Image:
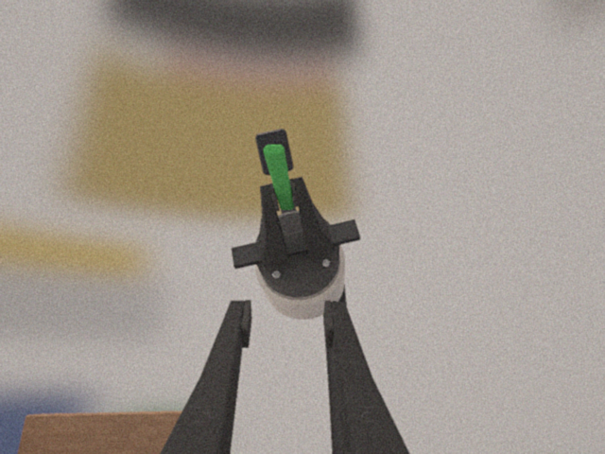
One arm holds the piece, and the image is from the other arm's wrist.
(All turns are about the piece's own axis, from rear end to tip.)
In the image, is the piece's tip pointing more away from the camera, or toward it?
toward
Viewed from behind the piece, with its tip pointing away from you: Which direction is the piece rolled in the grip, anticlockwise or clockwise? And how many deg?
11 degrees anticlockwise
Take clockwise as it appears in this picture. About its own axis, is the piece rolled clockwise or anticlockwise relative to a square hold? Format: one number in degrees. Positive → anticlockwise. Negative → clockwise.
-11
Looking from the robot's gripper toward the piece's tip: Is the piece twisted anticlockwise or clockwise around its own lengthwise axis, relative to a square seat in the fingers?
anticlockwise
